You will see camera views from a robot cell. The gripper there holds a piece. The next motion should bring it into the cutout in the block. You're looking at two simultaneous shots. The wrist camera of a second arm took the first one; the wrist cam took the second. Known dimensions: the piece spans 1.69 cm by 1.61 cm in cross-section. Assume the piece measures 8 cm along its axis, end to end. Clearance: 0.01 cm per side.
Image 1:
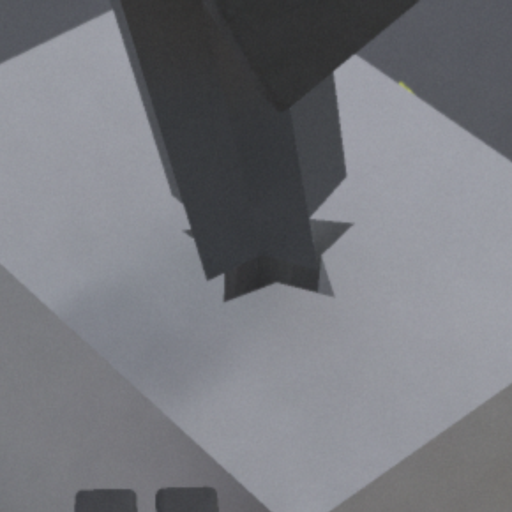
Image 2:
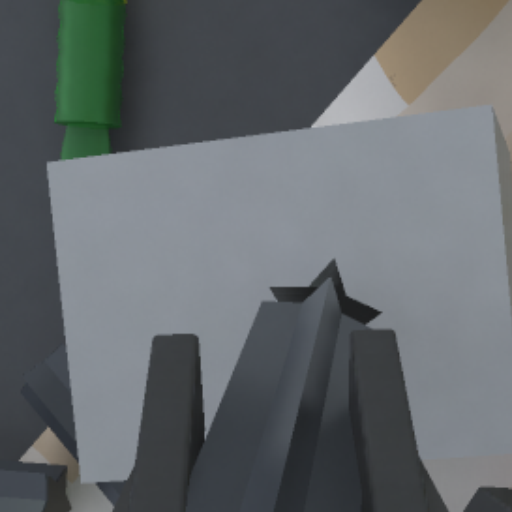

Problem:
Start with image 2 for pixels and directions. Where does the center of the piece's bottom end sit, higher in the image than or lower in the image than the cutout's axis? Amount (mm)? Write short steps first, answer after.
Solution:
Tip at [315, 333], cutout at [321, 318]
Gap along the axis ≈ 5.7 mm
Pushed straight in, it lands at [323, 331]
Its miss has a component of 12.8 px down in the image
Scale that way ≈ 6.8 px/mm
Offset = 12.8 / 6.8 = 1.9 mm
So: 1.9 mm lower

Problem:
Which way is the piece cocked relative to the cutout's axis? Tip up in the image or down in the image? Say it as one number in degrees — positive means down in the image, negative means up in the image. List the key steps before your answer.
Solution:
Tip at [315, 333]
50 mm back along its center line: [274, 497]
If it were straight, that would be at [212, 356]
The difference has a component of 141.8 px down in the image
At about 9.9 px/mm, that's 141.8 / 9.9 = 14.3 mm
Its back end leans asin(14.3 / 50) = 17° that way, so its tip points up in the image
So: -17

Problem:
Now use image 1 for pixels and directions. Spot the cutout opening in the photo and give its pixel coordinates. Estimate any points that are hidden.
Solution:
[271, 246]

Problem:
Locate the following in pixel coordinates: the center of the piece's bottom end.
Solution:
[260, 212]

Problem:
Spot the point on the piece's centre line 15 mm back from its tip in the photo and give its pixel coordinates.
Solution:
[238, 116]

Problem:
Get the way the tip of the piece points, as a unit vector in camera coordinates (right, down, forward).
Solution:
[0.15, 0.37, 0.92]

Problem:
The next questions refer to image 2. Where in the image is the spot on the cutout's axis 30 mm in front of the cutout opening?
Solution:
[271, 326]

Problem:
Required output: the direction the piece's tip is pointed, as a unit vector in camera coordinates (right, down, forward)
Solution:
[0.07, -0.34, 0.94]

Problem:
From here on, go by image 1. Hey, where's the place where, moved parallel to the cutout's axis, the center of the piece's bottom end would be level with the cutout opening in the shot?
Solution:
[257, 255]

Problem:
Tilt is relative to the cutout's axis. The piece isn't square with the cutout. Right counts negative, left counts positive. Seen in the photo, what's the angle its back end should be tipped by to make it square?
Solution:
-9°

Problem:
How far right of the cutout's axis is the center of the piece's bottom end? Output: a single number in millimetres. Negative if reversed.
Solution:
-1.3

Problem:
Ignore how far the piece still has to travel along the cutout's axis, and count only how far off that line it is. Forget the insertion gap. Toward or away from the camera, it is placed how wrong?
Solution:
Too much toward the camera

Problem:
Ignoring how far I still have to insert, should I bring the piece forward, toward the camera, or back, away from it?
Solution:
I should bring it back.
